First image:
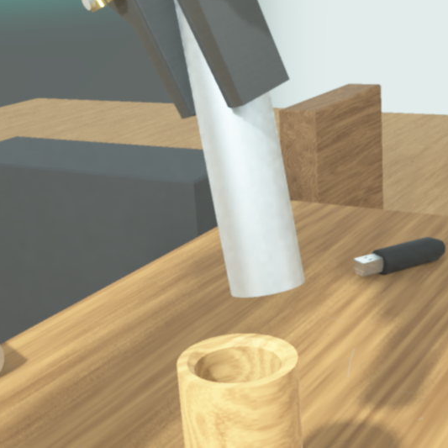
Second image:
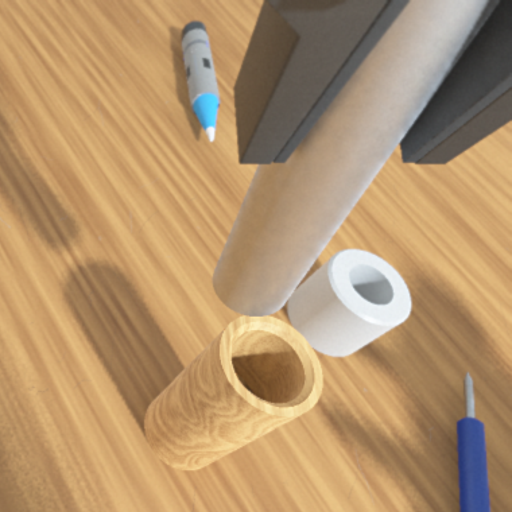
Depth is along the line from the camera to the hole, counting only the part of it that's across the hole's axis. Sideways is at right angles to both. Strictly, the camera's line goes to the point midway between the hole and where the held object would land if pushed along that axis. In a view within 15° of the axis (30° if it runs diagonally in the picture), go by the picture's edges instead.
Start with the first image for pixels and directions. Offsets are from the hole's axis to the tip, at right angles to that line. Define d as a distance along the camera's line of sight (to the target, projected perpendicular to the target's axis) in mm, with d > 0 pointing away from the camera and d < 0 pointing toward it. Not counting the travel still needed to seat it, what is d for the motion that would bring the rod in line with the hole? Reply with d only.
-16

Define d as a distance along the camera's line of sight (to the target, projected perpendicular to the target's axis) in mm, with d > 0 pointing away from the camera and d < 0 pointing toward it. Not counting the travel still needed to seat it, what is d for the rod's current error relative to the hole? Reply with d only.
16

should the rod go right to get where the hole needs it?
no

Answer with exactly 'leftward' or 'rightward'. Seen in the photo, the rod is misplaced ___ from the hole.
rightward

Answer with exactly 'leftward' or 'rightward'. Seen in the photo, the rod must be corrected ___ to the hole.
leftward

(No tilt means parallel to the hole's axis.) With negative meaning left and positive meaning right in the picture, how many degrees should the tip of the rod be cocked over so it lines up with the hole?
-7°

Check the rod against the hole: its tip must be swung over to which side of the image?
Left

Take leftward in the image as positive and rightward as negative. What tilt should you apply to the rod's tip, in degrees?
7°

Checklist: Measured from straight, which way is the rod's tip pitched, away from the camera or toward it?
The tip is pitched 11° toward the camera.

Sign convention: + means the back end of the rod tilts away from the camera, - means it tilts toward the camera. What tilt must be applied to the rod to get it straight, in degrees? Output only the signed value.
-11

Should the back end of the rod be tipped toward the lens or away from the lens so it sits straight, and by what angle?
Toward the lens, 11°
